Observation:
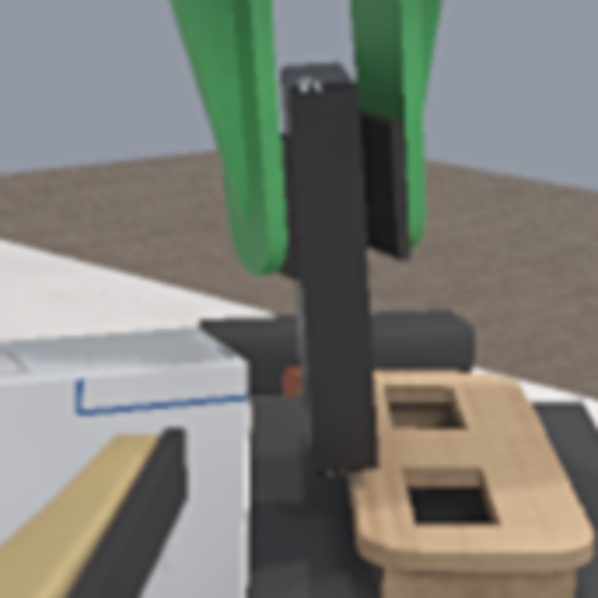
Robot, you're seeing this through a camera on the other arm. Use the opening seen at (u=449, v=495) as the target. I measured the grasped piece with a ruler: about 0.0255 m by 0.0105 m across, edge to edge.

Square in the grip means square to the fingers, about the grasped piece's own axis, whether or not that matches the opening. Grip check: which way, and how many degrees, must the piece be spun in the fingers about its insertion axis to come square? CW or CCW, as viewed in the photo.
CCW 20.3°

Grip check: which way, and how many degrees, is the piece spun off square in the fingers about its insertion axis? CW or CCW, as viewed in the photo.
CW 20.3°

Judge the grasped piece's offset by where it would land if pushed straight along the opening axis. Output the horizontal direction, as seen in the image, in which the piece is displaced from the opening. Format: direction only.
left

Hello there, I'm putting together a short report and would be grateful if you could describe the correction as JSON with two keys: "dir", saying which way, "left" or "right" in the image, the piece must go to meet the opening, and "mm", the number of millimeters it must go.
{"dir": "right", "mm": 18}

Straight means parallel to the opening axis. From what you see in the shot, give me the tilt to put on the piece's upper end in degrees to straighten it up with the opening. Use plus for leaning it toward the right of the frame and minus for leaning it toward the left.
5.3°

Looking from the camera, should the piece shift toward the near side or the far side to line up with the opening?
Near side

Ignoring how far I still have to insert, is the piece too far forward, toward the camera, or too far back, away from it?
It's too far back.

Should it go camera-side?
Yes.
